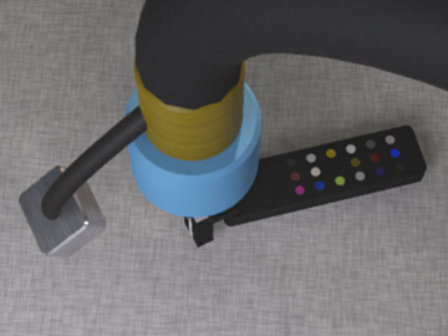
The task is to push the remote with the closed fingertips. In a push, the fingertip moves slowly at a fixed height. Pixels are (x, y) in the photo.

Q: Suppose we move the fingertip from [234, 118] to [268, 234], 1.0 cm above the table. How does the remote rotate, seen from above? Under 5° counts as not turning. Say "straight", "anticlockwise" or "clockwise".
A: anticlockwise
